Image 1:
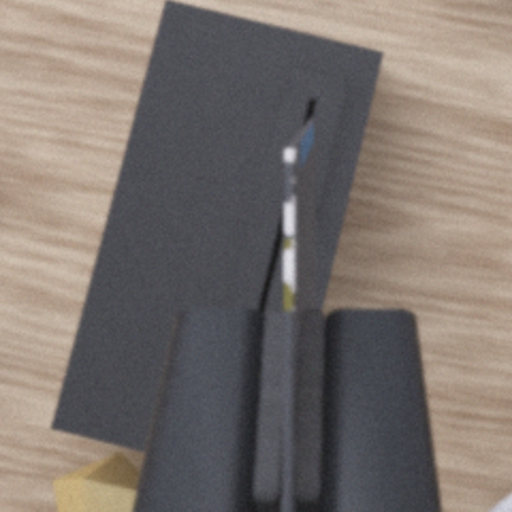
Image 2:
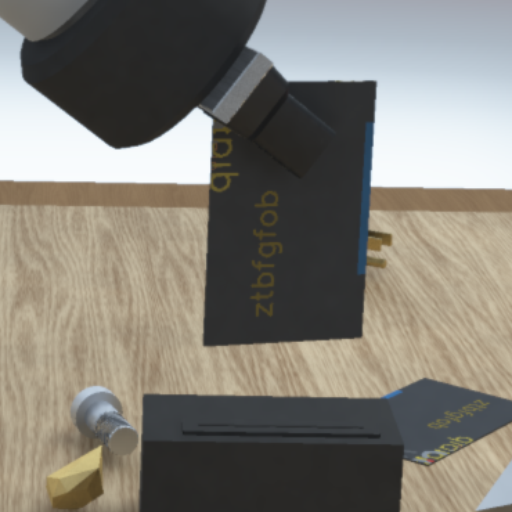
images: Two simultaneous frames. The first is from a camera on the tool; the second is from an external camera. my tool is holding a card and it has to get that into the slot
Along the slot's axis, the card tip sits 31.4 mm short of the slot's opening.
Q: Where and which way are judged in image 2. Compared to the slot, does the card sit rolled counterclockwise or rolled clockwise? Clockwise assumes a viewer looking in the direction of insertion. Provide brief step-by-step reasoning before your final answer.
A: Across its tip, its midline runs from (207, 346) to (357, 338)
Matched to the slot, that would run from (204, 340) to (361, 343)
So it's rolled about 14° counterclockwise
Answer: counterclockwise
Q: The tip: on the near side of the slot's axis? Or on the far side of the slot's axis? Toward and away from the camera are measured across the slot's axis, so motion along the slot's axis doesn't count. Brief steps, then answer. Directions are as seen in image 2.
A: Tip at (283, 342), slot at (281, 426)
Gap along the axis ≈ 31.4 mm
Pushed straight in, it lands at (278, 434)
Its miss has a component of 8.4 px to the near side
Scale that way ≈ 1.06 px/mm
Offset = 8.4 / 1.06 = 7.9 mm
Answer: near side
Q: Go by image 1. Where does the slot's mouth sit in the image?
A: (279, 236)
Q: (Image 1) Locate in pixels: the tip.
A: (313, 282)
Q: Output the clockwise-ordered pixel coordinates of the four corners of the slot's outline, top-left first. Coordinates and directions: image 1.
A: (309, 104), (315, 105), (249, 372), (243, 371)
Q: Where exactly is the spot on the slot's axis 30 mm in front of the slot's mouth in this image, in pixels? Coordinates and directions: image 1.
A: (269, 261)
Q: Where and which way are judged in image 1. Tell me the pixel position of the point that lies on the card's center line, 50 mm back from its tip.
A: (302, 358)
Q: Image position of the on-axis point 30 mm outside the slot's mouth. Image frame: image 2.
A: (285, 339)
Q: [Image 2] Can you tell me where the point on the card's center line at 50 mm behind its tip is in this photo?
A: (291, 191)
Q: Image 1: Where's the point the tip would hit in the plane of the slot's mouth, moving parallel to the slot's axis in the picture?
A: (317, 252)
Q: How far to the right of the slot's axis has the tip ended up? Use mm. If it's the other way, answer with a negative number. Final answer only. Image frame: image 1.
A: 7.3
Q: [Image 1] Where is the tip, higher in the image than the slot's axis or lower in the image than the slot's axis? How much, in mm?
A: lower, 3.2 mm
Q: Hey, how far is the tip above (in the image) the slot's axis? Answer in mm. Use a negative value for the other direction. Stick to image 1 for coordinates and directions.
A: -3.2
